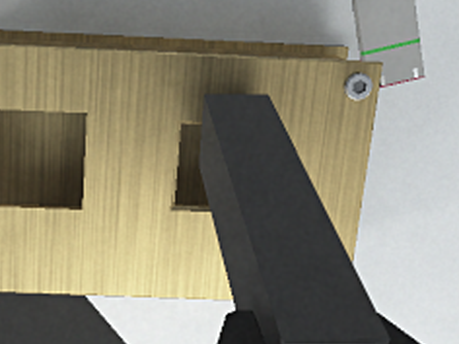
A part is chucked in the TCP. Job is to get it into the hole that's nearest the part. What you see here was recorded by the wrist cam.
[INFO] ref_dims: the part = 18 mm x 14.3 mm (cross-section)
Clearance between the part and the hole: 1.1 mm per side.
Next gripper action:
Swing the part's tail end 12 degrees toward the top of the picture, pivoting on its tip. Twist it 3 degrees clockwise, as seen from its tail end. Move the part 3.4 mm to the left and 10.3 mm toward the bottom of the picture. Then slide it straight in.

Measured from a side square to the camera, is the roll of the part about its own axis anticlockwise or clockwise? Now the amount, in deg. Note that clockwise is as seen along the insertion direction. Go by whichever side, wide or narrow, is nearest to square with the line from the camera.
Clockwise, 22 degrees

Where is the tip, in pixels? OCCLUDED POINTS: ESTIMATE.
(232, 129)

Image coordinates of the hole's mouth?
(212, 167)

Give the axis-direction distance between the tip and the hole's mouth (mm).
4.3 mm

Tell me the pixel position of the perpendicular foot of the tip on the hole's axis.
(215, 173)

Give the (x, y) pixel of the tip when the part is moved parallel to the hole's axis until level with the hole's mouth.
(229, 125)

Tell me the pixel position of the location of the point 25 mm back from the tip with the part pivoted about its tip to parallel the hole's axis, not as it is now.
(255, 161)
